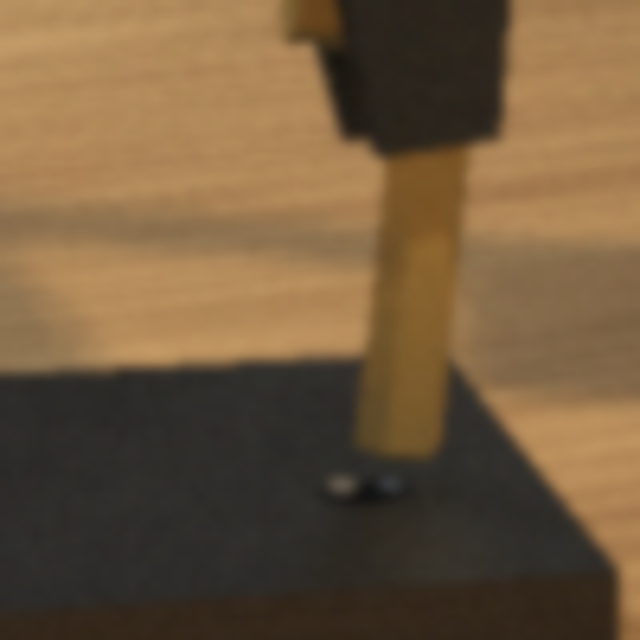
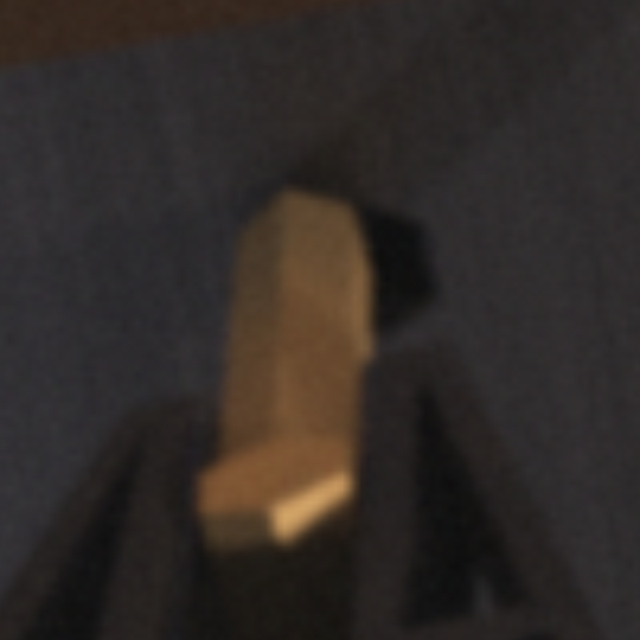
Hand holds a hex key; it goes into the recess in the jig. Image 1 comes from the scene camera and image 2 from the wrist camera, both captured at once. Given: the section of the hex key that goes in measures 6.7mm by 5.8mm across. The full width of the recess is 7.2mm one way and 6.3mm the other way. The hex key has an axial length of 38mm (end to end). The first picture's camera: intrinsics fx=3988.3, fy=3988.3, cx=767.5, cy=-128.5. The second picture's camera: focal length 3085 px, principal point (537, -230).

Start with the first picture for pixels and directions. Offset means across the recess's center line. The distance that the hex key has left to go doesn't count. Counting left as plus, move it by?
3 mm
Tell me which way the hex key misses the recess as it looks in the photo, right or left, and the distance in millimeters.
Right, 3 millimeters
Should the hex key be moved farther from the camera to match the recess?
No
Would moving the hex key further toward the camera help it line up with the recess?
Yes
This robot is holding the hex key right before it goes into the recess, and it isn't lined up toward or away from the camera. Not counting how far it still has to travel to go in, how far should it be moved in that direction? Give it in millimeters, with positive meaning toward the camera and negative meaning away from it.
+3 mm
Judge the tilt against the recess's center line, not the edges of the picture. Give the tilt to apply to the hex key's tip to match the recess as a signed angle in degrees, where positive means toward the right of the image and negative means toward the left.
+6°
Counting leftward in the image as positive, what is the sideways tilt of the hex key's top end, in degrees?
-6°
